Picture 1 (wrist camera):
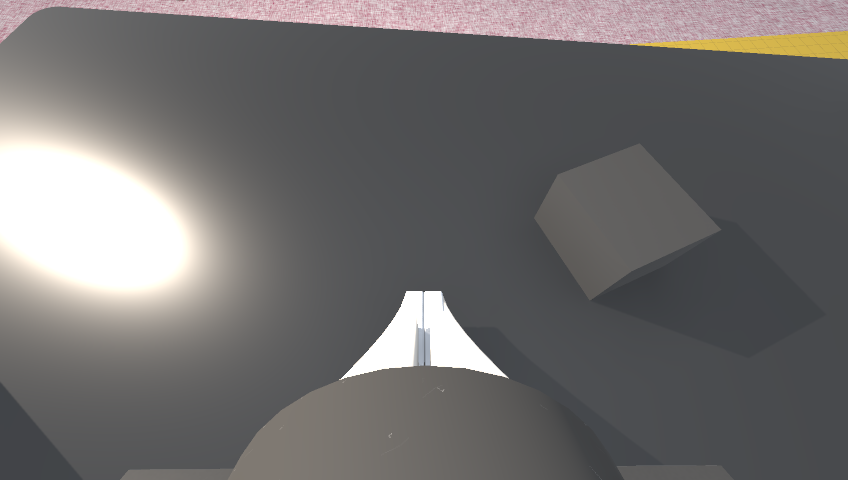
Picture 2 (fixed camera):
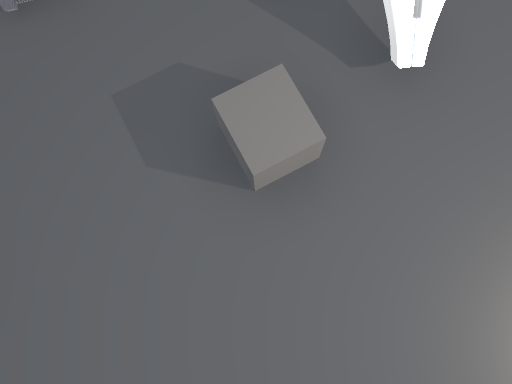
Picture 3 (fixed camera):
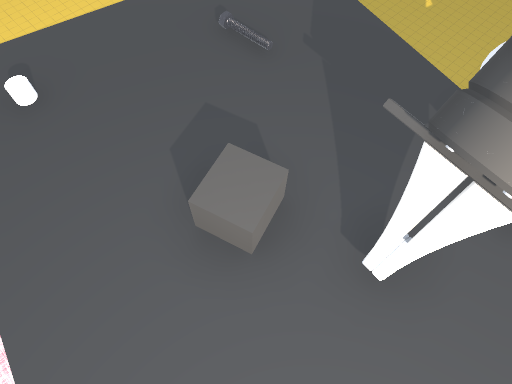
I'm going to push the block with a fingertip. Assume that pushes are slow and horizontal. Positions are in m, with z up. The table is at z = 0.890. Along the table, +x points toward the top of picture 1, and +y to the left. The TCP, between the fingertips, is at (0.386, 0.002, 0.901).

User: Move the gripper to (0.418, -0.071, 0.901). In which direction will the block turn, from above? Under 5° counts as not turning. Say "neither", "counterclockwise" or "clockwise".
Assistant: neither

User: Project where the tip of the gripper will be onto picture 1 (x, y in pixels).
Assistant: (583, 241)

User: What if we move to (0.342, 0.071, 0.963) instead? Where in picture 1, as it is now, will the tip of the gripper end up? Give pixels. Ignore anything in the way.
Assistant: (79, 438)

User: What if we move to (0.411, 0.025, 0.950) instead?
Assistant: (354, 193)

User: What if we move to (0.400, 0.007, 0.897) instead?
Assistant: (412, 280)

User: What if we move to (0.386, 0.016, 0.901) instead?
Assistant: (391, 308)

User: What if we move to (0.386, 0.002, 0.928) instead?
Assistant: (423, 286)
